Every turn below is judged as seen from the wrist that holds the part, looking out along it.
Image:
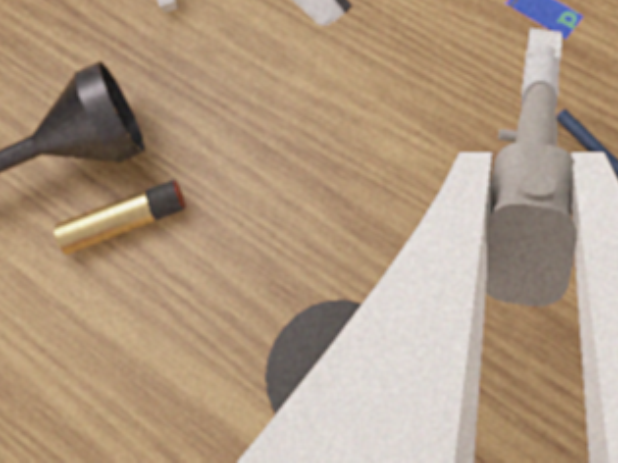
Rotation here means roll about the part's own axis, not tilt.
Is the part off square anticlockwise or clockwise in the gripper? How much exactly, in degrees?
Clockwise, 8 deg
